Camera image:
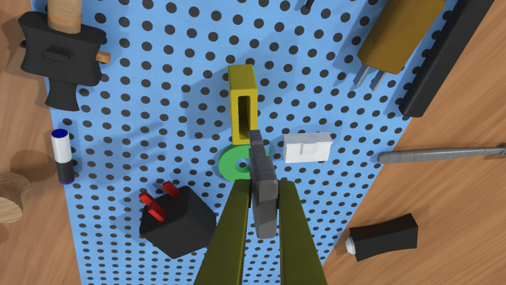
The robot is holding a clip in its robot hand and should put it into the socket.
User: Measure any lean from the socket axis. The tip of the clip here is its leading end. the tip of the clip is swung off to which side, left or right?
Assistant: left
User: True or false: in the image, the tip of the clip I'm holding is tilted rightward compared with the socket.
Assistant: False
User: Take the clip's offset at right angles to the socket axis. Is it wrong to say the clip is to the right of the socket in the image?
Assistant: No
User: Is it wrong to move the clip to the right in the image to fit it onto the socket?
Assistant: Yes
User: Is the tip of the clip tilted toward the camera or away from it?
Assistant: away
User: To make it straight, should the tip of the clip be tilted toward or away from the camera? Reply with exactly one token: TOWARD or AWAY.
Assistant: TOWARD
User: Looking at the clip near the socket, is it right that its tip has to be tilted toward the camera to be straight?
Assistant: Yes
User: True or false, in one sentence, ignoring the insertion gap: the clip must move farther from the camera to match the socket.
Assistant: False, it must not move farther from the camera.
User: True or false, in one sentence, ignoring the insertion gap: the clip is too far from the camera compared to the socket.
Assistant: True, it is too far from the camera.
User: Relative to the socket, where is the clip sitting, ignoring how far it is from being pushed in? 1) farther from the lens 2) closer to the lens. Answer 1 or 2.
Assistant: 1
